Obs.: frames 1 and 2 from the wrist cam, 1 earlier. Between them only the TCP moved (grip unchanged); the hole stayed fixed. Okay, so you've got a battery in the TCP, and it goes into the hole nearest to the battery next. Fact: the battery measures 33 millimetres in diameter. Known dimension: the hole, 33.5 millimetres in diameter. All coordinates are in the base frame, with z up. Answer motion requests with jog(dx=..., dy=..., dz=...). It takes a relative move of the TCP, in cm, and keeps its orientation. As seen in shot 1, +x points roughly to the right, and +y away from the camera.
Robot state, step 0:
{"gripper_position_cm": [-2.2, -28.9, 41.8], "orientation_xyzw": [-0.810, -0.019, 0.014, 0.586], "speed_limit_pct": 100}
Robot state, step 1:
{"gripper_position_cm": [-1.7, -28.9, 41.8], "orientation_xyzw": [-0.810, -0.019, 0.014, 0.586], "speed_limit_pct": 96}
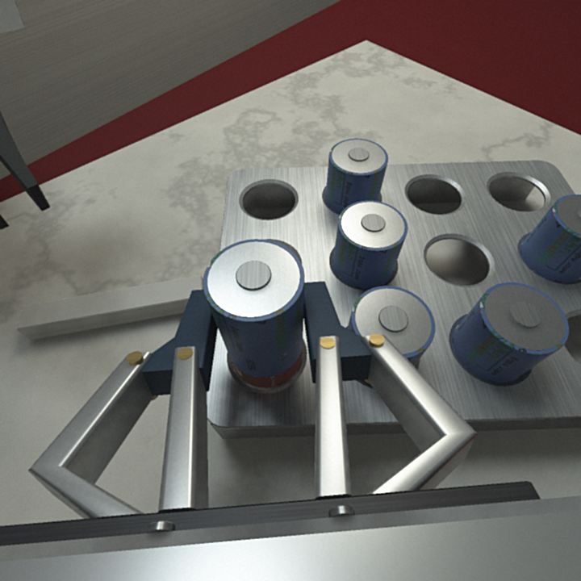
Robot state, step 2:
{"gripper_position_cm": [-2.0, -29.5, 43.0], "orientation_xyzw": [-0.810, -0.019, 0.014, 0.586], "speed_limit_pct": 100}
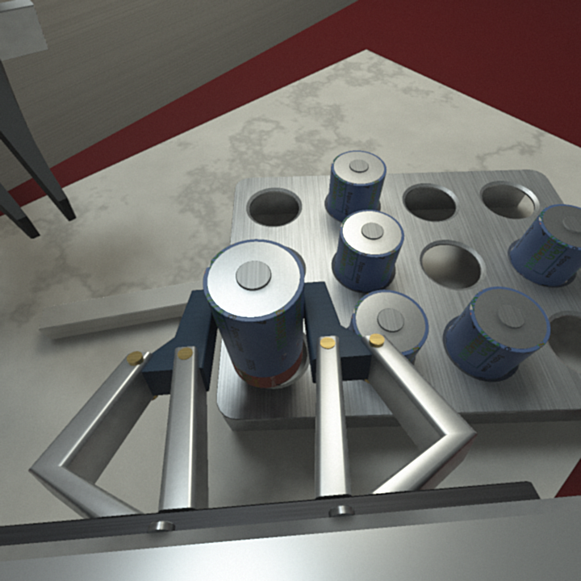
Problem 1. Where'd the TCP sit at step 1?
[-1.7, -28.9, 41.8]
